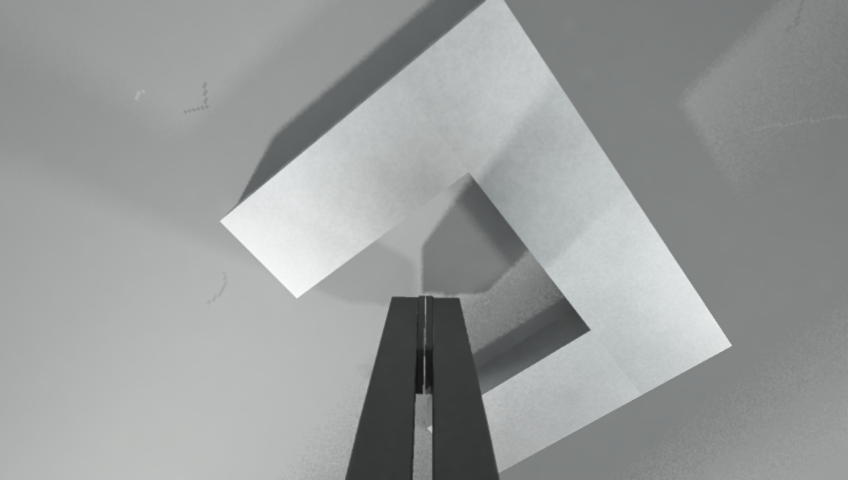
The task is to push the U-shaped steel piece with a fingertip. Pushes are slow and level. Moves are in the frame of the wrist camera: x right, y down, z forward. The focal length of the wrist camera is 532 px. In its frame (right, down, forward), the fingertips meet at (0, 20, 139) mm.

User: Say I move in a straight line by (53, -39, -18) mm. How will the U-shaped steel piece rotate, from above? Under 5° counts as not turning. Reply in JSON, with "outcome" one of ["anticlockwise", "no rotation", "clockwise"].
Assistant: {"outcome": "no rotation"}

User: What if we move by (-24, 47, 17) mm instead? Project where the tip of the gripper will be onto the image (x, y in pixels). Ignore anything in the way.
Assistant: (341, 467)

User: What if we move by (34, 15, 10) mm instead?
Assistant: (548, 365)

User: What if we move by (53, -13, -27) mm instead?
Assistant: (675, 273)
